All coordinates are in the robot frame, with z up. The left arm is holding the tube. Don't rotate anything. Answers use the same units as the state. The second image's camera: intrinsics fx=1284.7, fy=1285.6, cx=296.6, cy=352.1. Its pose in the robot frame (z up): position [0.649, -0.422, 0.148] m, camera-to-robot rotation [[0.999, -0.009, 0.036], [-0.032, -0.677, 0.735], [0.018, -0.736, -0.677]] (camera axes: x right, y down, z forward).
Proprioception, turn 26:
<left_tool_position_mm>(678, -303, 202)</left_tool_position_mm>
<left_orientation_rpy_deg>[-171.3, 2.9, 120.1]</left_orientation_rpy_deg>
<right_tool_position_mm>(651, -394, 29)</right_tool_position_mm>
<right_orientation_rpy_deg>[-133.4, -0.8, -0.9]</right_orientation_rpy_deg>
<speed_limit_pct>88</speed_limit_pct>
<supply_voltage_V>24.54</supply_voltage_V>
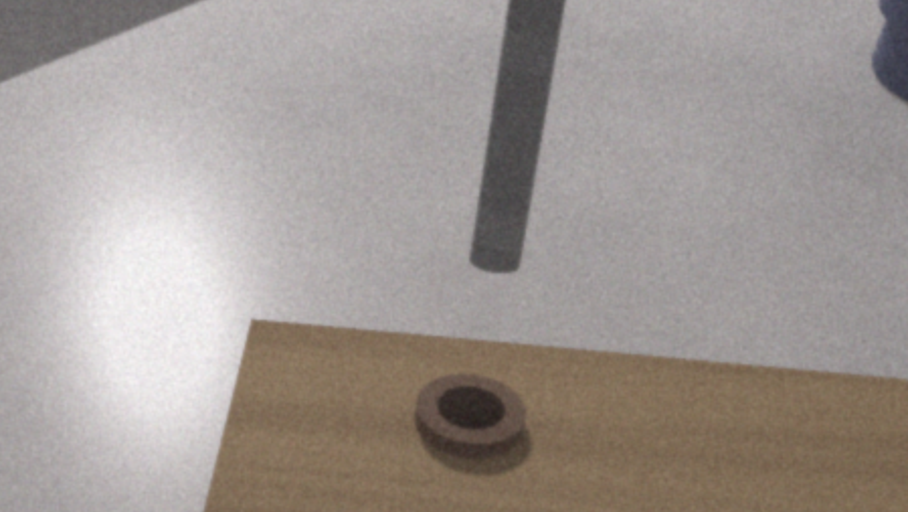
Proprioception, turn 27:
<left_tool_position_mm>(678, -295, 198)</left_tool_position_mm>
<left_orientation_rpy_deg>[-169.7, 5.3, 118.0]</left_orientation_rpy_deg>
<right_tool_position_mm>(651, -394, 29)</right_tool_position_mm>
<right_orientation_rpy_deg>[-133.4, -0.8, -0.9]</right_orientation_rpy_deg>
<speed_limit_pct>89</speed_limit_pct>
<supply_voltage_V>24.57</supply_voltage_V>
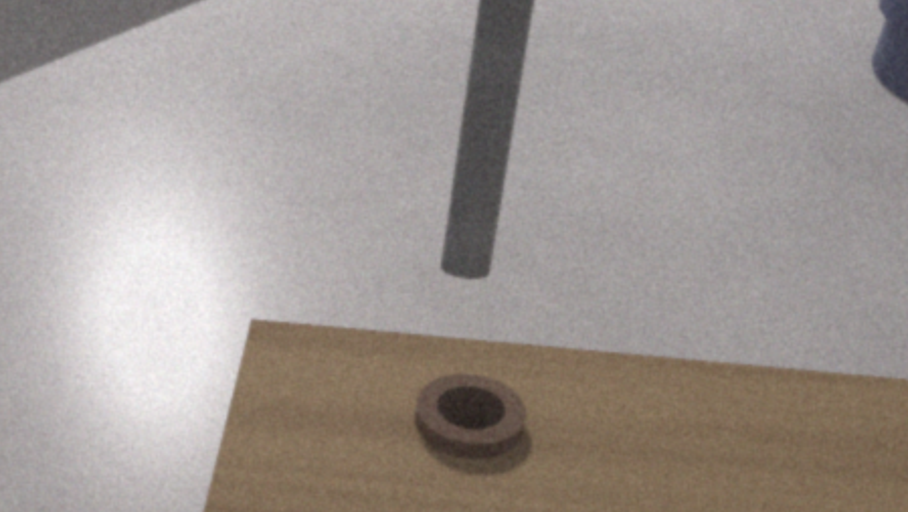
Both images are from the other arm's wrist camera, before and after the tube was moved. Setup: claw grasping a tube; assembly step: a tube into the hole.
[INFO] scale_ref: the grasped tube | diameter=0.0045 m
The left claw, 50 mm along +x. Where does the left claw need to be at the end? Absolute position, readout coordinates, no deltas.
(728, -295, 198)
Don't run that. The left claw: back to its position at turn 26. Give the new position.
(678, -303, 202)
